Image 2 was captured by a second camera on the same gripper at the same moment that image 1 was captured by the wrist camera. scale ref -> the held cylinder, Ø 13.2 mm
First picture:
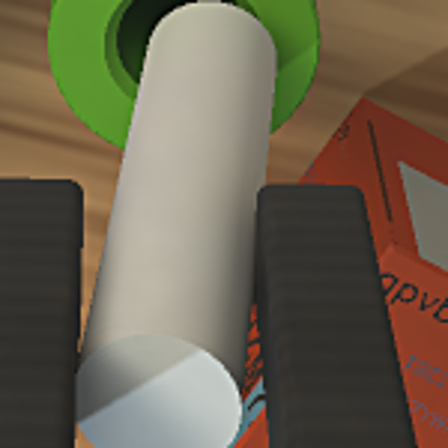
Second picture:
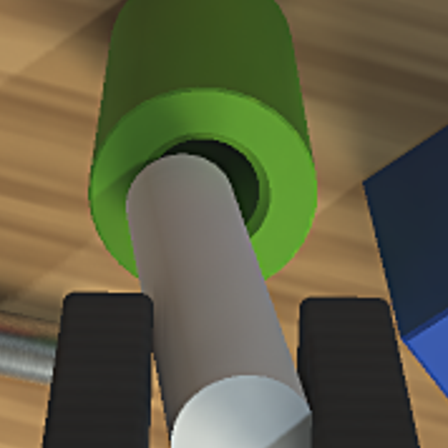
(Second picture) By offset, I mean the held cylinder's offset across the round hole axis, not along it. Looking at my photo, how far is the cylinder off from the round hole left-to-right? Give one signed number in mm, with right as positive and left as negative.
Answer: -2.8 mm
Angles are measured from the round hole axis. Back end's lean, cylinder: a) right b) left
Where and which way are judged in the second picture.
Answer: a
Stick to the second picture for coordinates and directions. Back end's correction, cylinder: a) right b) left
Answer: b
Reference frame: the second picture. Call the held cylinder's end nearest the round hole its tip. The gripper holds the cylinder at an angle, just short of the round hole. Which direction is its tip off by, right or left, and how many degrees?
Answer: Left, 7 degrees
